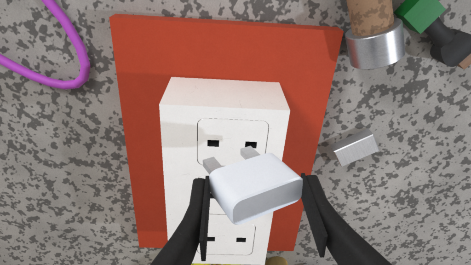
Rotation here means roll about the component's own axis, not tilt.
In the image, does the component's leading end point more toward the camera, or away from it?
Away
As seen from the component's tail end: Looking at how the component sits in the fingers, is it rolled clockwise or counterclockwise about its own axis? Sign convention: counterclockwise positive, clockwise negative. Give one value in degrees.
0
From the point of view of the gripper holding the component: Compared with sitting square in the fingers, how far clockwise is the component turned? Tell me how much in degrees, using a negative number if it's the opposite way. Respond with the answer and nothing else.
0
